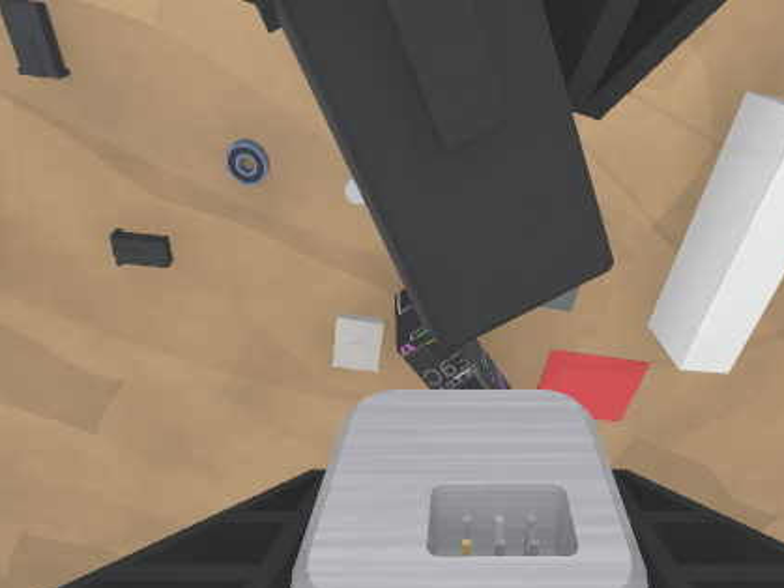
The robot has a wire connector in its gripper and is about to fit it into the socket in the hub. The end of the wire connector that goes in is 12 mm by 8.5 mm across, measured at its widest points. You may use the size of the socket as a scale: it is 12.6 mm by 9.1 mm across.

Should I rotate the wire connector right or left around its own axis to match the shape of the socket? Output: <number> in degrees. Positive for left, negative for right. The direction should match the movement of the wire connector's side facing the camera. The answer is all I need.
16
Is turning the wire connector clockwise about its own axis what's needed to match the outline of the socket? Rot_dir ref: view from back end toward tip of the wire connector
Yes
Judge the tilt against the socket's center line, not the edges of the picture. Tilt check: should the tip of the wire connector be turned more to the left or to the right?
left
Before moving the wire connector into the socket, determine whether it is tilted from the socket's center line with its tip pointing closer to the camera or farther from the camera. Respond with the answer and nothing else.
Closer
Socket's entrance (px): (500, 517)
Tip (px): (512, 299)
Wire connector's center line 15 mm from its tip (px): (416, 49)
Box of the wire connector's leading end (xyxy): [422, 255, 620, 354]
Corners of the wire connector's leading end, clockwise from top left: (422, 326), (565, 255), (620, 266), (446, 354)
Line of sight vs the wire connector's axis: 74 degrees
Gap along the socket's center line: 19.9 mm
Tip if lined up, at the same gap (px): (510, 300)
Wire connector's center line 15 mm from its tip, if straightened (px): (525, 19)
